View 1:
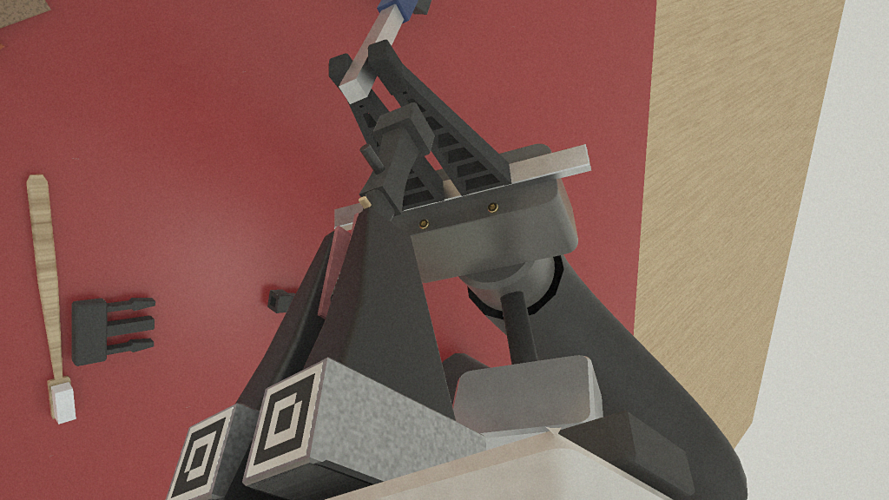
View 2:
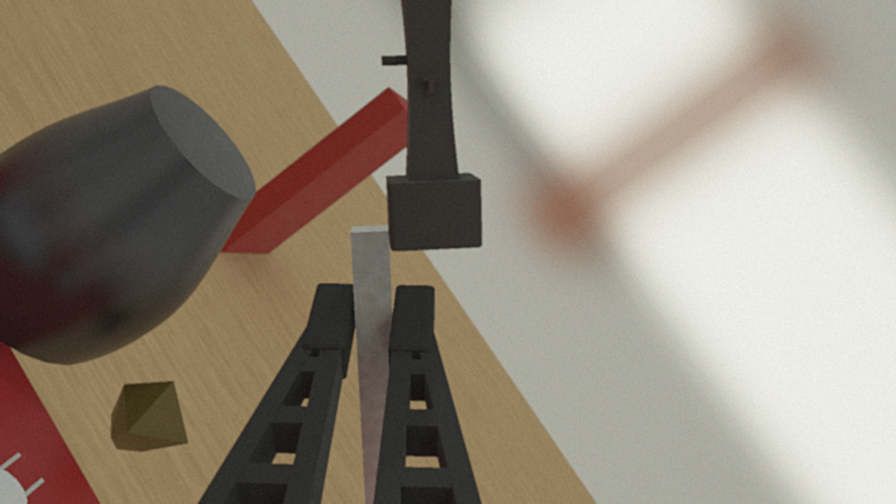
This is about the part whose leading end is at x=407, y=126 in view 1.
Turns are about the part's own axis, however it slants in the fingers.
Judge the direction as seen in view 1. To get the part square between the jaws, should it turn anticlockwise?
Yes
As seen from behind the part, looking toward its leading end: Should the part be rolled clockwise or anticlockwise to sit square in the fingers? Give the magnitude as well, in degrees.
Anticlockwise, 14°
